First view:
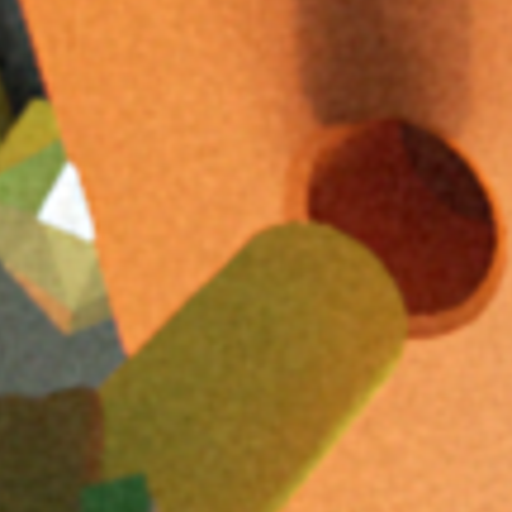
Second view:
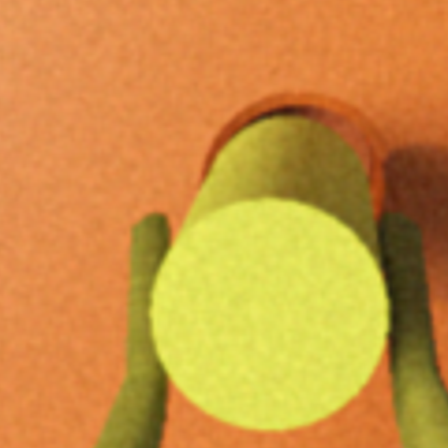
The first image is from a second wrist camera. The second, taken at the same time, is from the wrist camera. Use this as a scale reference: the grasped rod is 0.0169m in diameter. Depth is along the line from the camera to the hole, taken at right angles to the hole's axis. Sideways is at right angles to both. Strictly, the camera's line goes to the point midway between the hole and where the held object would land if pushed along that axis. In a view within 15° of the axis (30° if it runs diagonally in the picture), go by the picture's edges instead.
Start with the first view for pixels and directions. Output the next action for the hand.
Swing the grasped rod's rear end 2.7 deg up in the image, pivoting on its tip. Shift the grasped rod 2.1 mm towards the camera. Then push it straight in.
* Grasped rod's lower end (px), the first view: (316, 310)
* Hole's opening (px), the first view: (392, 226)
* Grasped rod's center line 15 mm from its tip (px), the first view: (235, 400)
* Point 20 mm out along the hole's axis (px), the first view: (291, 322)
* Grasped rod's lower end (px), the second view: (288, 198)
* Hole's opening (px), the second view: (299, 190)
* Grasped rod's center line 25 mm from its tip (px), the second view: (281, 242)
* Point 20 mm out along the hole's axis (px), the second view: (307, 221)
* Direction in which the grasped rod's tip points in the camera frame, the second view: [0.06, -0.22, 0.97]
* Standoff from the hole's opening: 13.9 mm
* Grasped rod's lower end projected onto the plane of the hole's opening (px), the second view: (284, 178)
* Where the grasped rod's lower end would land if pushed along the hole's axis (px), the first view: (383, 245)

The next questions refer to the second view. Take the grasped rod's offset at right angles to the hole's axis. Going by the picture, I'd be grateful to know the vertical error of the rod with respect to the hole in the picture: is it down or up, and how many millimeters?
Up, 1.4 mm

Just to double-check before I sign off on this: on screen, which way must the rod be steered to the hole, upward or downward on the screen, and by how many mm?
Downward, 1.4 mm
